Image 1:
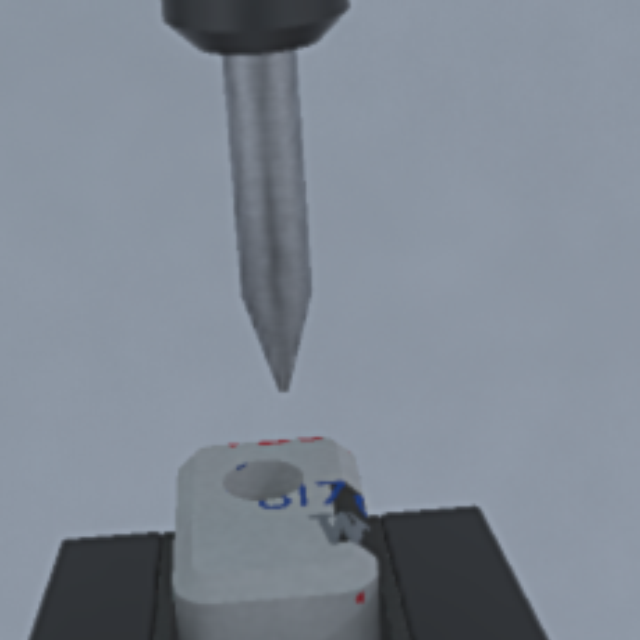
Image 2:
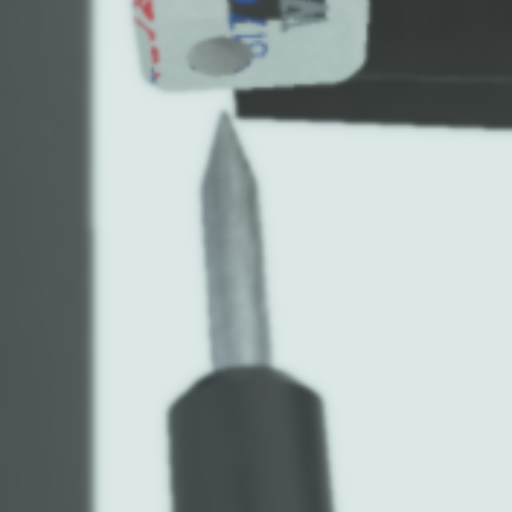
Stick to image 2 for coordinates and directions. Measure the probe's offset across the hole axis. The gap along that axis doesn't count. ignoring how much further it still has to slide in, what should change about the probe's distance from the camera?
make it farther
